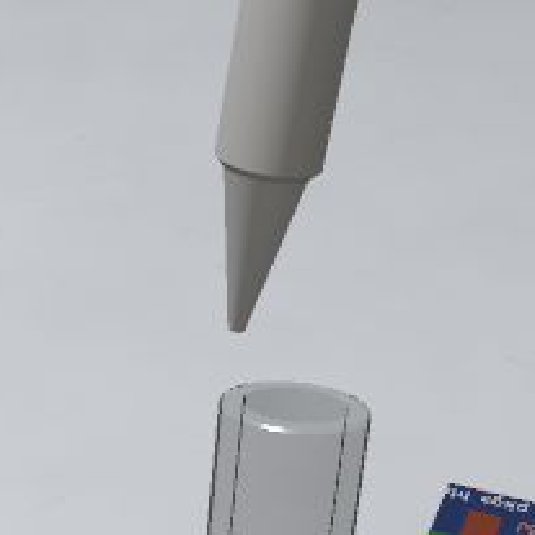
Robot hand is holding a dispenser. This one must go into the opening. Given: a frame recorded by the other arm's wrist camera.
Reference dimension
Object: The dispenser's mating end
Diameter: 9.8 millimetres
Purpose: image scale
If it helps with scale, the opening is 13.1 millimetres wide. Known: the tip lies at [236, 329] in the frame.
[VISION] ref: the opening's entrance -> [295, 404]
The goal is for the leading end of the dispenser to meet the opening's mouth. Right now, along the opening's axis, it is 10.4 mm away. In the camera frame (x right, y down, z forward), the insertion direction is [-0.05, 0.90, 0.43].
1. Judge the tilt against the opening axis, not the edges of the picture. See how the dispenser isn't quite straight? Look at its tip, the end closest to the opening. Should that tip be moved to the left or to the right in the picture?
Right
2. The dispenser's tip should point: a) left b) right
b
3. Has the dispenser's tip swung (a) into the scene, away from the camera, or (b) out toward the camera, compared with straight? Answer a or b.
a
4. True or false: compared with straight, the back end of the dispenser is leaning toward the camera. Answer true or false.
true
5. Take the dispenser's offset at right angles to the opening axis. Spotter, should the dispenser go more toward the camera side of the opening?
No
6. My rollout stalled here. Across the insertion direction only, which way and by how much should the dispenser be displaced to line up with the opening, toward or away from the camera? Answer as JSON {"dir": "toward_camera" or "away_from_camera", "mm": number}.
{"dir": "away_from_camera", "mm": 5.1}
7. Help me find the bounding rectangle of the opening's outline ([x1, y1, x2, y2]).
[242, 387, 347, 423]
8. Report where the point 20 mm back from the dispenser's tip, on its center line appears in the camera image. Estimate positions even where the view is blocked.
[267, 163]
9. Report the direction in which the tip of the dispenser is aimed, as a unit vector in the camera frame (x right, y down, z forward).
[-0.13, 0.86, 0.50]
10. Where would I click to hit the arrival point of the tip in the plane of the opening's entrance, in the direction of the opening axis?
[228, 412]
